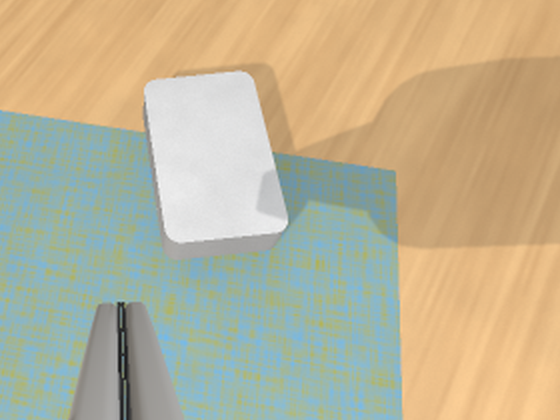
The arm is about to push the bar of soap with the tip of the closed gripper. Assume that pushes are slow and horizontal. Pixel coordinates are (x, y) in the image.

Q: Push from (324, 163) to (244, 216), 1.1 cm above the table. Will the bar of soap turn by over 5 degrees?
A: Yes.
